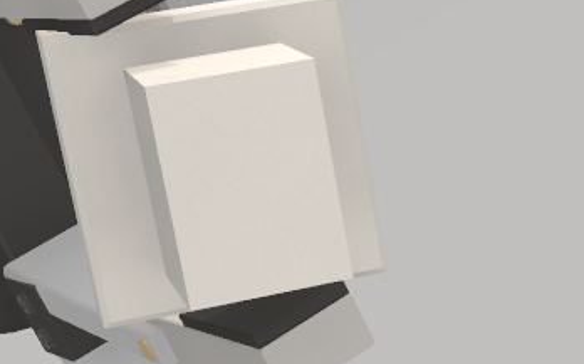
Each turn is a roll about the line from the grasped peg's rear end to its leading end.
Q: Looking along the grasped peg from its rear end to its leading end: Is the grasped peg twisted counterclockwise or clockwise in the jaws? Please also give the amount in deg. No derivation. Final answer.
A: Counterclockwise, 16°
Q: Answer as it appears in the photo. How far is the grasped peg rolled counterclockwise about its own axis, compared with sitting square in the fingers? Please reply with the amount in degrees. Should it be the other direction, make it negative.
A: -16
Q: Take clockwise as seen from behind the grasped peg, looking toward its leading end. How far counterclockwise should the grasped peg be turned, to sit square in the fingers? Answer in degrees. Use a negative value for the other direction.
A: -16
